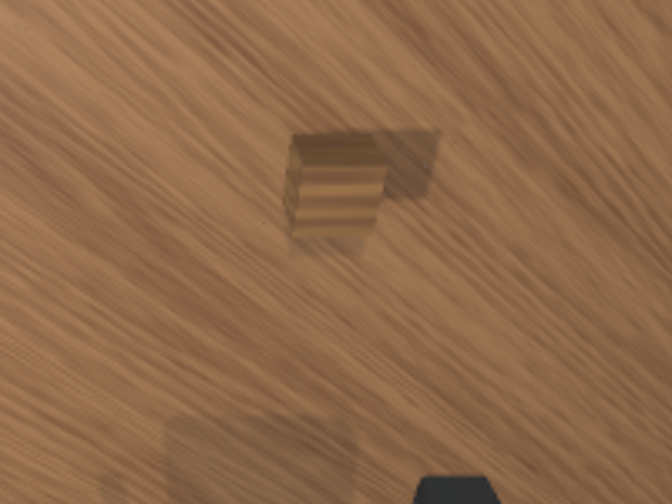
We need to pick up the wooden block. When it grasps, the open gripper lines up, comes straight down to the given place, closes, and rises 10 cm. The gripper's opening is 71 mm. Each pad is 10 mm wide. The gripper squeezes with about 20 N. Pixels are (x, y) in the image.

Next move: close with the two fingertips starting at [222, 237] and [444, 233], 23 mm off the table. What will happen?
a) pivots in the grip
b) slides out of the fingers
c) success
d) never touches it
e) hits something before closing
d
